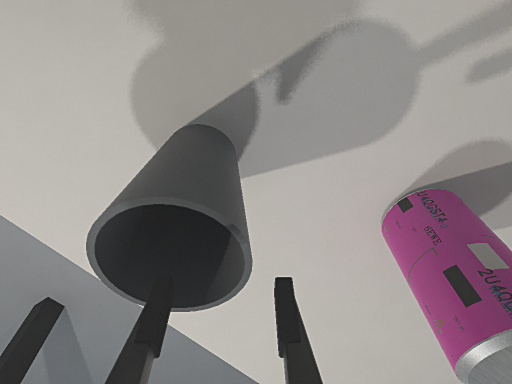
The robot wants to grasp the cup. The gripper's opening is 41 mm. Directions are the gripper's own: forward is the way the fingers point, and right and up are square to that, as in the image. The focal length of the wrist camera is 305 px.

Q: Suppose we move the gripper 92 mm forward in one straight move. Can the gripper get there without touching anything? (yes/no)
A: yes
